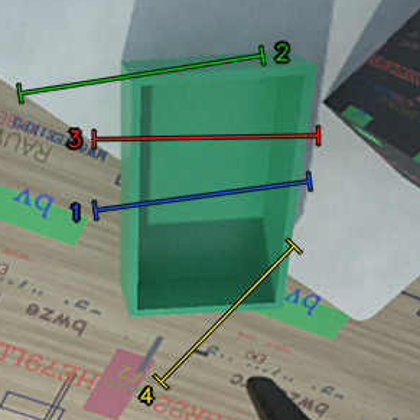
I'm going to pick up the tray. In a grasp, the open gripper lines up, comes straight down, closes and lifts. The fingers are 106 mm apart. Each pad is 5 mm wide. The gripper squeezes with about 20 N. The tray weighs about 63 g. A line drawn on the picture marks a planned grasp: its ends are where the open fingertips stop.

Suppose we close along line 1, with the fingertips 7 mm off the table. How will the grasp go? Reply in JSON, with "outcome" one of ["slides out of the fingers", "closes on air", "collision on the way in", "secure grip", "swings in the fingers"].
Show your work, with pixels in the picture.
Open fingertips: (95, 210) and (309, 181)
Way in: clear.
The fingers overlap it by 23 mm from their tips.
Width at the pads: 76 mm
Once gripped, the pads press on it about 5° from head-on.
Weight: about 63 g
Center of mass: (201, 186), 7 mm horizontally from the middle of where it's gripped
The pads can hold that.
Answer: {"outcome": "secure grip"}
